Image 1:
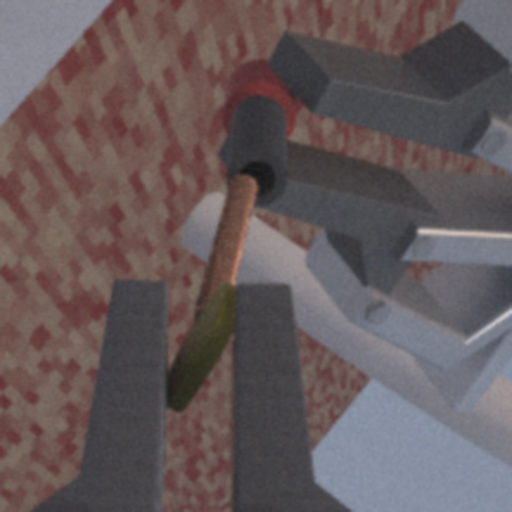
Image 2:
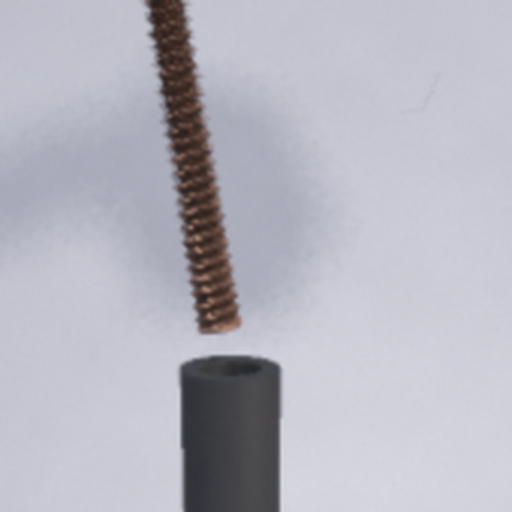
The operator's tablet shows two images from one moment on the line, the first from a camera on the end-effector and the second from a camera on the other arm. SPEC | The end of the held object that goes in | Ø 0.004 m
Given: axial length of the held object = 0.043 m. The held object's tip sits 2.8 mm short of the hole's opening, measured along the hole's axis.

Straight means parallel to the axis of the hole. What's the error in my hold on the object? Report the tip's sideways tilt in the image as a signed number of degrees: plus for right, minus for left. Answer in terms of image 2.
9°
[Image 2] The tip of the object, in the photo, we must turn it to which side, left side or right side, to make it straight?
left
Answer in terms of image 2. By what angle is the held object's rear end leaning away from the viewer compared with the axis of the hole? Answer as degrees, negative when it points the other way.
2
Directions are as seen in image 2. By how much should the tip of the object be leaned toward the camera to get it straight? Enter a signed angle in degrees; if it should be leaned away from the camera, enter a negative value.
-2°
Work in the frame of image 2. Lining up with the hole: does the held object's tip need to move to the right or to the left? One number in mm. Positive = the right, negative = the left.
0.8
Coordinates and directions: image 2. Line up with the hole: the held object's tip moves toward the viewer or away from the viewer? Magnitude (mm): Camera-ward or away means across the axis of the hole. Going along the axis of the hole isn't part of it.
Toward, 1.6 mm
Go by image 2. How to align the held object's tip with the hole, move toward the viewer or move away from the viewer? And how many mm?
Toward, 1.6 mm
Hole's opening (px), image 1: [256, 179]
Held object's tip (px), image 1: [243, 186]
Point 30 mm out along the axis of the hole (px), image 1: [252, 277]
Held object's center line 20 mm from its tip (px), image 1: [222, 267]
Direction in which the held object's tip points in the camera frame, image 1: [0.16, -0.62, 0.77]
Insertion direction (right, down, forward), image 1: [0.06, -0.52, 0.85]
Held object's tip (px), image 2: [220, 329]
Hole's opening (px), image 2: [230, 367]
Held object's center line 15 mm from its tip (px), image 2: [188, 139]
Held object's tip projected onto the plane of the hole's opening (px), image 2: [220, 362]
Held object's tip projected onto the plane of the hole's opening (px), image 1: [243, 179]
